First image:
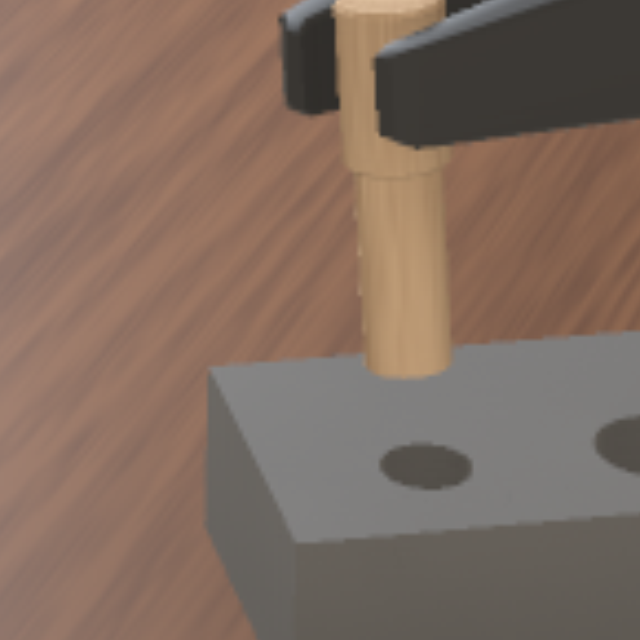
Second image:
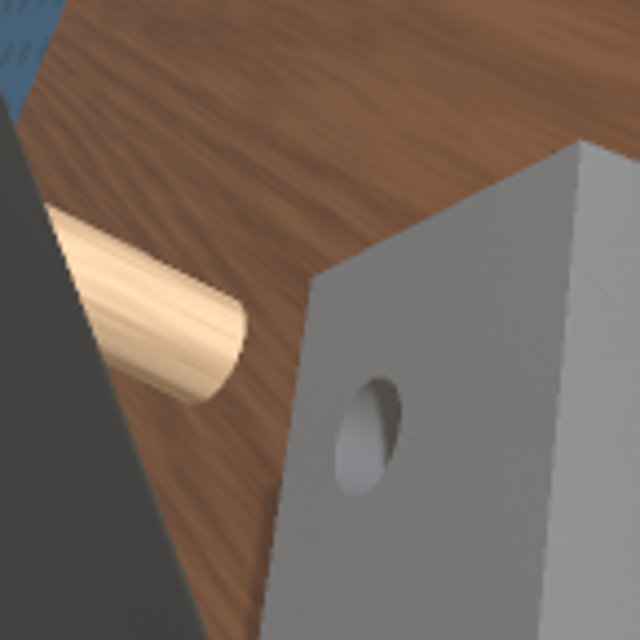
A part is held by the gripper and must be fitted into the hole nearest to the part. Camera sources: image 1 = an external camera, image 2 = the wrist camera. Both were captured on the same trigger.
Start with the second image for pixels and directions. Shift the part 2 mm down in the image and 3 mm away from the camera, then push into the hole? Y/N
No. That move goes the wrong way. Swing the part's rear end 6° down in the image and 6° away from the camera, pivoting on its leading end. Shift the part 2 mm down in the image and 3 mm toward the camera. Then guide it straight in.
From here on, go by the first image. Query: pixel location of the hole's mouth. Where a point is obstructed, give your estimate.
[426, 466]
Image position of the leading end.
[408, 362]
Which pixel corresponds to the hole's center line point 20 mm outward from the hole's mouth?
[434, 301]
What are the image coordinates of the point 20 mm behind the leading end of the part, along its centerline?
[399, 185]
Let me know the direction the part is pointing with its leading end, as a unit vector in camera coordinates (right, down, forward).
[0.09, 0.94, 0.33]
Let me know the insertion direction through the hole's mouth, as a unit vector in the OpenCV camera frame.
[0.00, 0.90, 0.44]
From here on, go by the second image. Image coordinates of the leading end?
[210, 350]
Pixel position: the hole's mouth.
[367, 436]
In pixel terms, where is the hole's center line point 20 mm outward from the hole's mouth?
[149, 358]
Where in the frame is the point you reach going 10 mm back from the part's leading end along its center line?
[110, 301]
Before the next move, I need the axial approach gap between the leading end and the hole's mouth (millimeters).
14 mm
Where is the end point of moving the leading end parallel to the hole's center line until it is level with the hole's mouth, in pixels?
[359, 404]
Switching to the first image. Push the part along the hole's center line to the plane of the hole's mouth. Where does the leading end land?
[402, 477]
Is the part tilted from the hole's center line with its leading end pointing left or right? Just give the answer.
Right
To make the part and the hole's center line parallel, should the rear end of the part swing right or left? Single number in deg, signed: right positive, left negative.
6
